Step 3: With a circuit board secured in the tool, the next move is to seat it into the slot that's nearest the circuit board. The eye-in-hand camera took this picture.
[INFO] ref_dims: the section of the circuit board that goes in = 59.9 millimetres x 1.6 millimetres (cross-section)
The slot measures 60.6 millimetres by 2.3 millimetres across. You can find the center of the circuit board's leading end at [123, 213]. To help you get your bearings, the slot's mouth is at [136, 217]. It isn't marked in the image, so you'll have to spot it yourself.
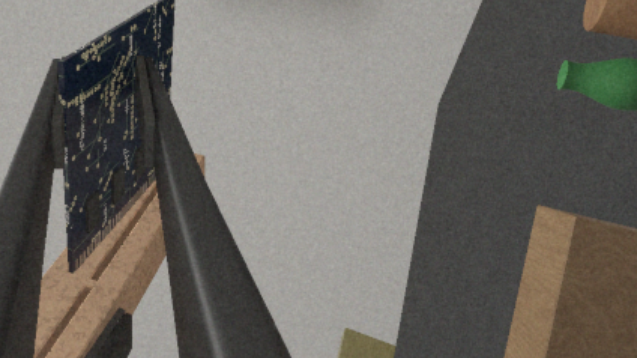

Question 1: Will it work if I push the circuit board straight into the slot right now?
Not yet. Swing the circuit board's back end 3 deg left, pivoting on its leading end. Turn it 4 deg counterclockwise, as seen from its back end. Shift the circuit board 3.9 mm right and 8.2 mm to the far side. Then slide it straight in.

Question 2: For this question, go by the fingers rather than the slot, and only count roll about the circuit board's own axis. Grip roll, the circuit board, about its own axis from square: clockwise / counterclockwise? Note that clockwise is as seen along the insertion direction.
Clockwise
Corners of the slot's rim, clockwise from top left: [165, 170], [171, 171], [97, 279], [91, 276]
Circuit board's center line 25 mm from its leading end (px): [124, 147]
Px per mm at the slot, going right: 2.9
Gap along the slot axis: 8.6 mm
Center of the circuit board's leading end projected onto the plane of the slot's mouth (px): [125, 234]
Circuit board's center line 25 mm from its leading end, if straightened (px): [119, 146]
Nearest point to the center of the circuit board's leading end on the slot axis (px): [134, 197]
